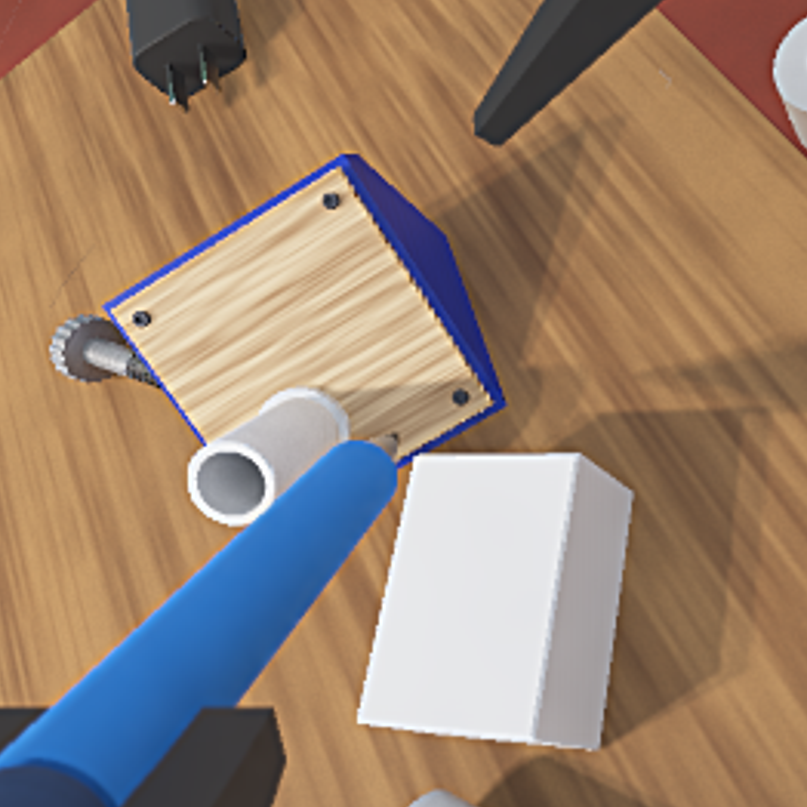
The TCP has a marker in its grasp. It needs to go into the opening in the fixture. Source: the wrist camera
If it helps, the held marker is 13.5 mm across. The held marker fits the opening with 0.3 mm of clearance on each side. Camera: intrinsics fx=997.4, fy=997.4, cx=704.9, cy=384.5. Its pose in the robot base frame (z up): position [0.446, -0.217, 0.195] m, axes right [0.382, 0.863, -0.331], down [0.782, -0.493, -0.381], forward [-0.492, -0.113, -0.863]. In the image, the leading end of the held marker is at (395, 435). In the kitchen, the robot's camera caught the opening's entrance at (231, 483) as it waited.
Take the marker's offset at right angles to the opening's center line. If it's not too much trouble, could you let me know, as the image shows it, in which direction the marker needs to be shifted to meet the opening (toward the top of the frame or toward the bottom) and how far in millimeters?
Toward the bottom of the frame, 10.5 mm
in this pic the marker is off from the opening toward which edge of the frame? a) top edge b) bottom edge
a
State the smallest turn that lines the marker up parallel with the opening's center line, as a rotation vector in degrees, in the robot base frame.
[2, -1, -2]
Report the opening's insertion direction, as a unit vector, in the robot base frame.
[-0.66, 0.00, -0.75]
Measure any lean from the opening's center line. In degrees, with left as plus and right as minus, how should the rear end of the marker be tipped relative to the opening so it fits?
+3°
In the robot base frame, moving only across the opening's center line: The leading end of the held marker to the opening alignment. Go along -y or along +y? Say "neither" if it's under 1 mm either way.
-y
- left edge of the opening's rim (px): (196, 483)
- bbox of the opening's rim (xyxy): [196, 450, 265, 516]
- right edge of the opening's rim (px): (265, 483)
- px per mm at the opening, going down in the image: 4.7
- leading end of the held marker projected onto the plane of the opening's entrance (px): (397, 434)
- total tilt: 3°
